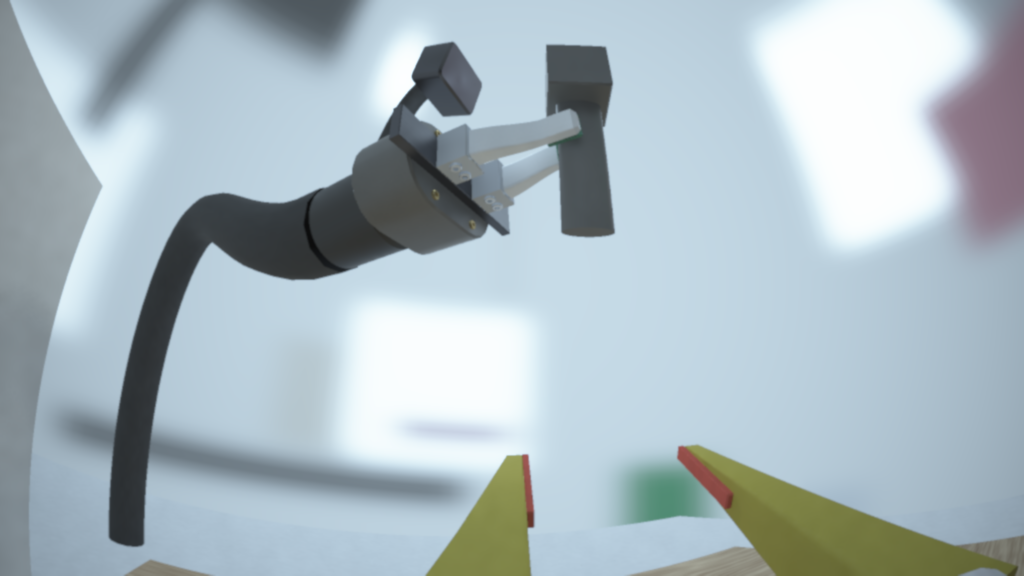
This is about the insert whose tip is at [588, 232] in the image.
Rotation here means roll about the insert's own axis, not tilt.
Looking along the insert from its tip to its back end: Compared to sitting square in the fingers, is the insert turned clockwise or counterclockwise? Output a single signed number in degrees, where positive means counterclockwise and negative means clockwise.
-24.6
